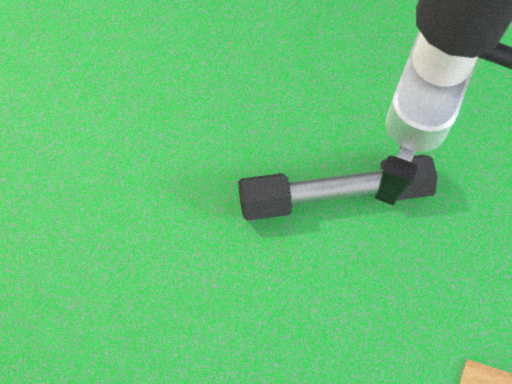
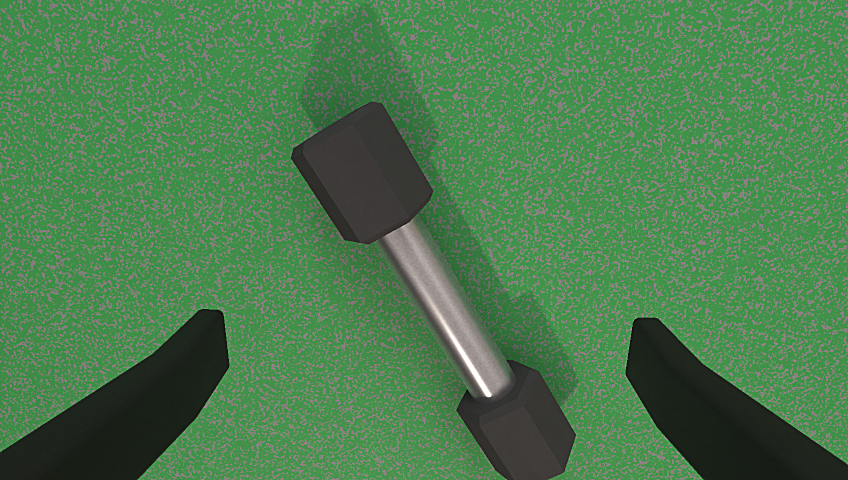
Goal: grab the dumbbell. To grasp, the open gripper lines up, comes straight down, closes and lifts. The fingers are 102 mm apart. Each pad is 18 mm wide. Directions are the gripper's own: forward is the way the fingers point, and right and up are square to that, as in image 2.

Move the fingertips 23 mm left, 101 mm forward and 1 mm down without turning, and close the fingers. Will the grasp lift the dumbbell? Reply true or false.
false

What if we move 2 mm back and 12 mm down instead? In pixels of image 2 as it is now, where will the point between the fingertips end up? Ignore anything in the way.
(426, 391)

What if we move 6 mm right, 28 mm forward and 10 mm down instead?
(445, 327)

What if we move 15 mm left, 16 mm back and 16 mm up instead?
(360, 315)

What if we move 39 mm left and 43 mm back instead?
(213, 458)

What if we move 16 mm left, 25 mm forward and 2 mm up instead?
(374, 292)

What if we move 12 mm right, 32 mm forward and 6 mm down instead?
(466, 312)

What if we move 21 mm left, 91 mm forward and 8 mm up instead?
(377, 211)

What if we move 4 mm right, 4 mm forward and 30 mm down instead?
(440, 432)
